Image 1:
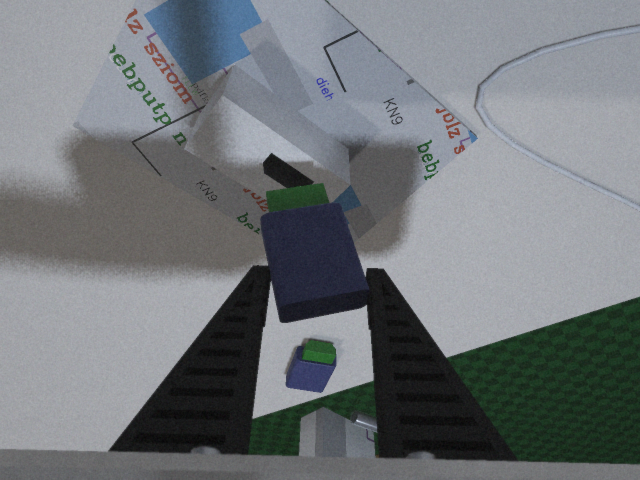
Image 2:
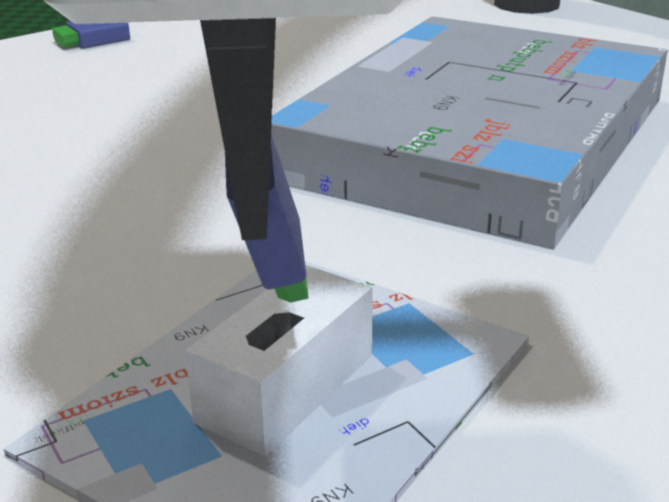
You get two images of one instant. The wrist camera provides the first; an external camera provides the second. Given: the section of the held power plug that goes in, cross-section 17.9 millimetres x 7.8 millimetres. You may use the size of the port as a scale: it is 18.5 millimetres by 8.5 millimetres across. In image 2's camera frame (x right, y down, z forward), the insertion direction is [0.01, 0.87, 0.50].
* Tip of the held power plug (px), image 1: (294, 194)
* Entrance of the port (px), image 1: (286, 175)
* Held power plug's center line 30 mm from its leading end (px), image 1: (316, 275)
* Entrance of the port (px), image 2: (272, 329)
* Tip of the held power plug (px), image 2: (291, 277)
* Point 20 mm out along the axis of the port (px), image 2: (269, 265)
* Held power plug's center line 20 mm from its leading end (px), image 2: (271, 222)
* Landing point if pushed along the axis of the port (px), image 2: (293, 337)
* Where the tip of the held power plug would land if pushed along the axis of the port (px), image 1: (297, 162)

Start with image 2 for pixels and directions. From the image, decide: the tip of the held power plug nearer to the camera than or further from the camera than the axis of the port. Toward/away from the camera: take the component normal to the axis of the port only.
Nearer

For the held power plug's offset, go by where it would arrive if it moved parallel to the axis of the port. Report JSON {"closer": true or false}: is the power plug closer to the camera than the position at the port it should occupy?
{"closer": true}

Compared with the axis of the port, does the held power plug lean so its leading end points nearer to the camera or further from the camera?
Further

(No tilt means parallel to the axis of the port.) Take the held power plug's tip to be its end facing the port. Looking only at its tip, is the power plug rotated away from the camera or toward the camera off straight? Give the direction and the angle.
Away from the camera, 15°

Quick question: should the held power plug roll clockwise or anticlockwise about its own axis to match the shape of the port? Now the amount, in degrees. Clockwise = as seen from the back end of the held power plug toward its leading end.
Clockwise, 38 degrees

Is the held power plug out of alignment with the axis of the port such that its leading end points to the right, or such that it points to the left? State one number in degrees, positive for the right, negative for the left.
13

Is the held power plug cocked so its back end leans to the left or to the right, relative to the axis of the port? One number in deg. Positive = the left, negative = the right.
13

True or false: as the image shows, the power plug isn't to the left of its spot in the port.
True

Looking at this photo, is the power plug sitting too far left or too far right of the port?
It's sitting too far right.

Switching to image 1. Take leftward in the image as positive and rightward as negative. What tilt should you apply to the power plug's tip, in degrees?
-16°

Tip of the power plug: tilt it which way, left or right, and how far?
16° to the right
